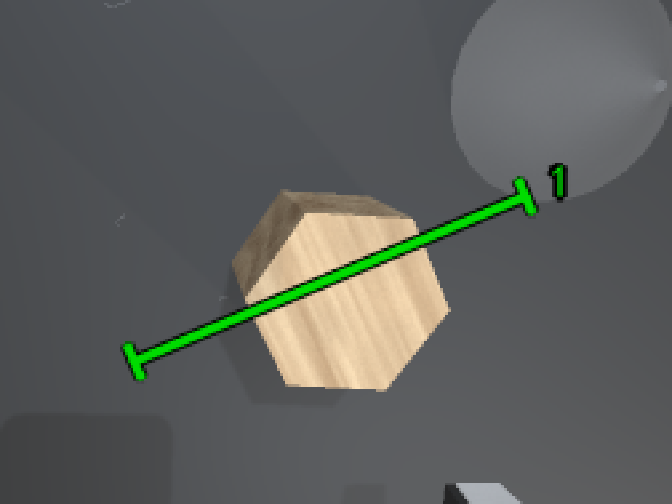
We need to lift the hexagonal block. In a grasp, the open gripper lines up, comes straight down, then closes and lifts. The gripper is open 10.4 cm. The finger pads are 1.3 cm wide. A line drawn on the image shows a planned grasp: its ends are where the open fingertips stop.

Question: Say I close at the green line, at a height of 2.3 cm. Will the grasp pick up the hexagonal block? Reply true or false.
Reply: true
